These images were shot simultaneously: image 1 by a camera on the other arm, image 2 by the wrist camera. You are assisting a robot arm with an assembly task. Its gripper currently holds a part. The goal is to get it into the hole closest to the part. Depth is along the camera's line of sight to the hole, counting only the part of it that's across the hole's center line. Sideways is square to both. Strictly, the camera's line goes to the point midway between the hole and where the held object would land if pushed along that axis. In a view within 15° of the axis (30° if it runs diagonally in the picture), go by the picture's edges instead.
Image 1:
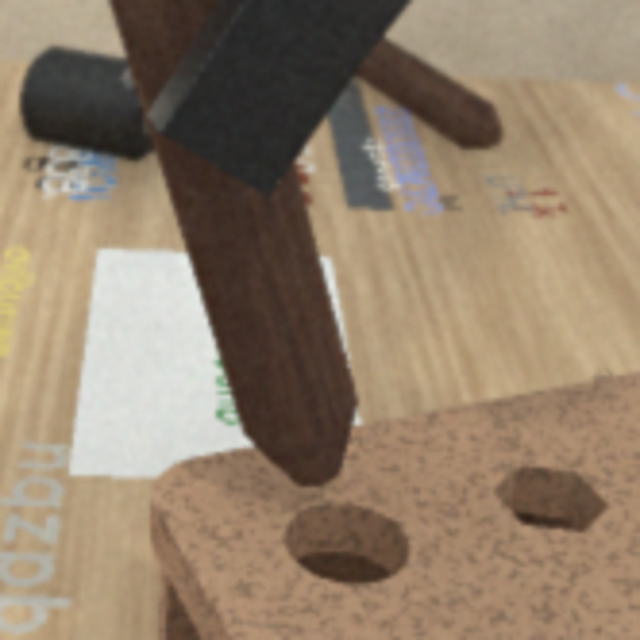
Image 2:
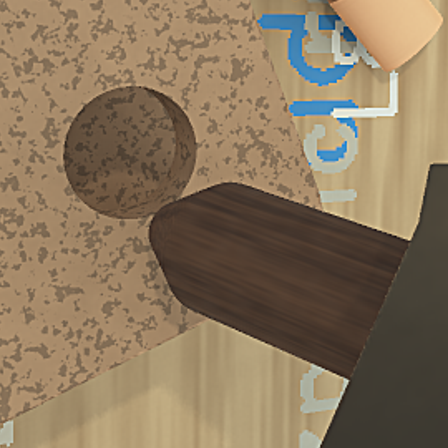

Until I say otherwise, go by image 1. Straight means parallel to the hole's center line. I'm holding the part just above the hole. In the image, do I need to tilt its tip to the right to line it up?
No
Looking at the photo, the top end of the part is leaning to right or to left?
left
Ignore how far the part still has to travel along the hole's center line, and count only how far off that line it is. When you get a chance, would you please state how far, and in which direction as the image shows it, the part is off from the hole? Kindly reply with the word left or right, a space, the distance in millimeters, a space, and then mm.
left 5 mm
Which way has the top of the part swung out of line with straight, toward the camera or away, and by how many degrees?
Away from the camera, 3°
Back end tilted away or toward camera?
away
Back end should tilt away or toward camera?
toward
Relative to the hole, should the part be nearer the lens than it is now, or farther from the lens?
Nearer
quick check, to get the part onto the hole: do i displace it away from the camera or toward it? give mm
toward the camera, 8 mm
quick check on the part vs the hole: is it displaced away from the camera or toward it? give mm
away from the camera, 8 mm
